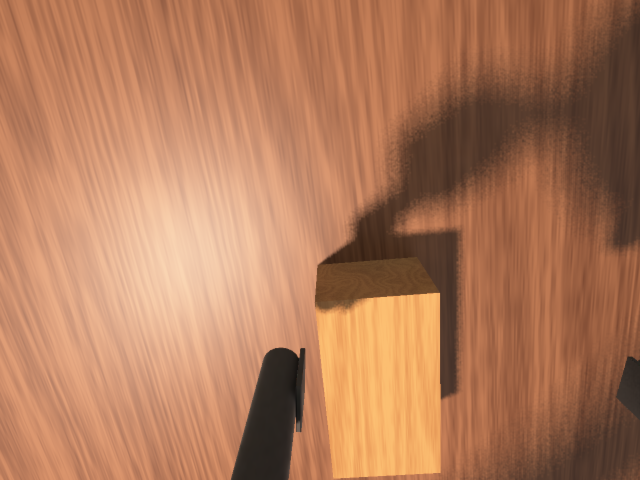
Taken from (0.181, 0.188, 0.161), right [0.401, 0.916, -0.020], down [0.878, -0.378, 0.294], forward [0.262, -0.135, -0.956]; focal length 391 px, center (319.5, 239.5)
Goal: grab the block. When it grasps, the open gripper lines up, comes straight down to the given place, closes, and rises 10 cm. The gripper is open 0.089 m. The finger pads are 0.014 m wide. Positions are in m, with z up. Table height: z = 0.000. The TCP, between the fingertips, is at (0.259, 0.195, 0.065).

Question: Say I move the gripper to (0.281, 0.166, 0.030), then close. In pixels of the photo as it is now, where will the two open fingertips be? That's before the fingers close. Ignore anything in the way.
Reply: (266, 384) and (492, 390)

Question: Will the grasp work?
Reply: Yes

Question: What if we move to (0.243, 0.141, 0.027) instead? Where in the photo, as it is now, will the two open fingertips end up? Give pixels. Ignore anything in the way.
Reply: (165, 323) and (396, 329)

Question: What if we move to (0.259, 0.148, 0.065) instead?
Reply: (162, 420) and (458, 429)

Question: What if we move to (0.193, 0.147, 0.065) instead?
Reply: (30, 229) and (376, 236)

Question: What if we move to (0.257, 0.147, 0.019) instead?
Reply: (202, 335) and (418, 341)

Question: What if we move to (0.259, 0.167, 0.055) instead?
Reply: (225, 379) and (506, 387)

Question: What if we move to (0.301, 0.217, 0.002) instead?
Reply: (393, 340) and (589, 345)

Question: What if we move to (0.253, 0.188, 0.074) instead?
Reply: (268, 378) and (612, 387)
